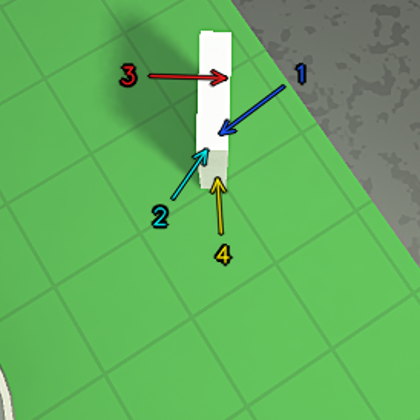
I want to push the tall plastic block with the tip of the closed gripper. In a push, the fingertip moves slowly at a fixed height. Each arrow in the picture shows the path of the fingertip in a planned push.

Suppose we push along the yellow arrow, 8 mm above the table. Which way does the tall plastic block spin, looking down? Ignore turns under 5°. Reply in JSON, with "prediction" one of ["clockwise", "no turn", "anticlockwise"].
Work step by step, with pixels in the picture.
The push goes from (221, 233) to (217, 179).
In the picture, it goes mostly up.
The center of mass is at (214, 119). Projected to the push's height, it's at (214, 136).
The push's line passes through the center of mass.
Pushing up, through the center of mass, slides it with almost no turn.
Answer: {"prediction": "no turn"}
